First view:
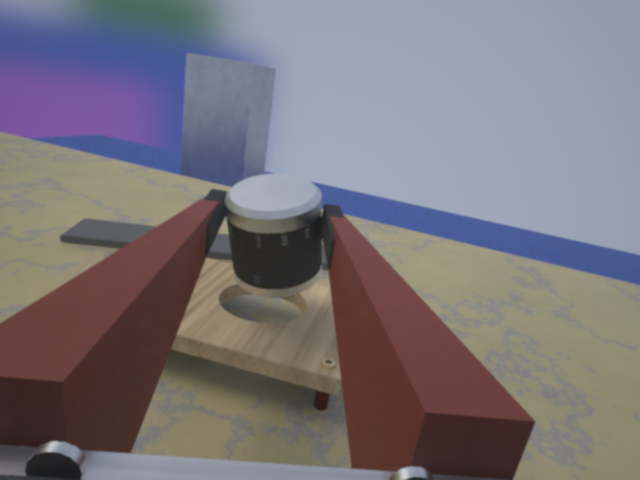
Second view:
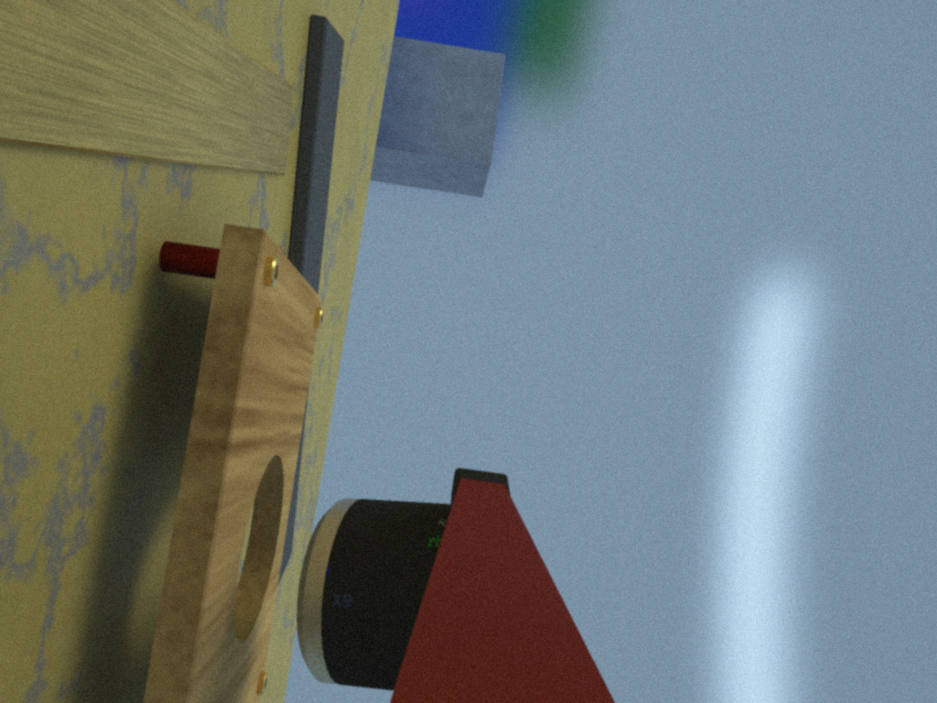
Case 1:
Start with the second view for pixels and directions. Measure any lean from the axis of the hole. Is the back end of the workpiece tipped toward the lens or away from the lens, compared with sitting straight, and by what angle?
Toward the lens, 15.6°
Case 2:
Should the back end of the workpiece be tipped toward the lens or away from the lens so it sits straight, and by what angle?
Away from the lens, 15.6°
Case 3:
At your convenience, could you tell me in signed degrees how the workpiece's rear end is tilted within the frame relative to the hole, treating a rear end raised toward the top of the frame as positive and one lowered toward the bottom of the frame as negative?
+2.2°
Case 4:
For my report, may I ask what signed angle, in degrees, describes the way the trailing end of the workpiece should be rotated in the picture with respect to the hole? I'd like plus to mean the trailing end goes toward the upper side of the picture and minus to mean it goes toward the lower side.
-2.2°
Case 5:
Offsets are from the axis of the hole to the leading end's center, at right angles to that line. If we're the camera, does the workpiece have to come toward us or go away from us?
away from us
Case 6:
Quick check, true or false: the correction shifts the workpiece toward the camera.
False
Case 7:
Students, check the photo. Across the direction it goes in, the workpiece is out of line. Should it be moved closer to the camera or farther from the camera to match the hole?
Farther
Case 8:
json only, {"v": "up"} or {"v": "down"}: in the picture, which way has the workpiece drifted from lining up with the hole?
{"v": "down"}
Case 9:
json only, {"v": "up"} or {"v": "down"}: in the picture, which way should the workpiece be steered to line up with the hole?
{"v": "up"}
